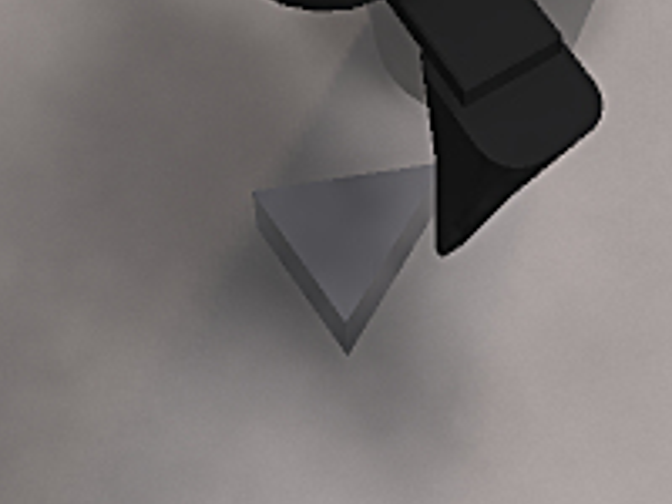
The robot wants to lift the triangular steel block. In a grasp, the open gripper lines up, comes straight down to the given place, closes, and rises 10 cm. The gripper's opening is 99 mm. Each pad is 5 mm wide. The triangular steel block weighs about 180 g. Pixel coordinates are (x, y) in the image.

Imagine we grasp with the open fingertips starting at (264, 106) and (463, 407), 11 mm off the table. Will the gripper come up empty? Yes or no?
No
